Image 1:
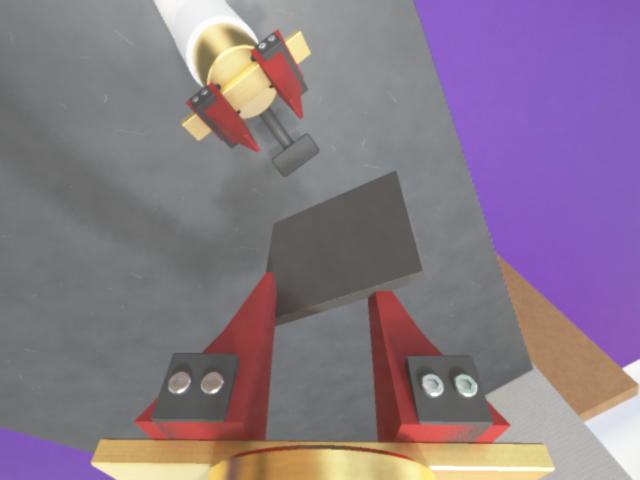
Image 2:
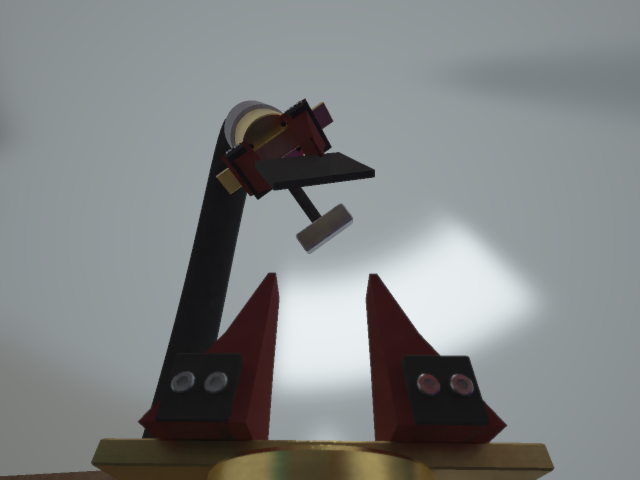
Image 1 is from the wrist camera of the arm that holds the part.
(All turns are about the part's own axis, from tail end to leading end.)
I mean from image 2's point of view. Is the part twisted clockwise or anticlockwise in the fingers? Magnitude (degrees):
clockwise, 29 deg
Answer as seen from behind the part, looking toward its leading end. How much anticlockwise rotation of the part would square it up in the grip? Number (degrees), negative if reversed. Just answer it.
-29
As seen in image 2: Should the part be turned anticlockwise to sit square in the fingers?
yes
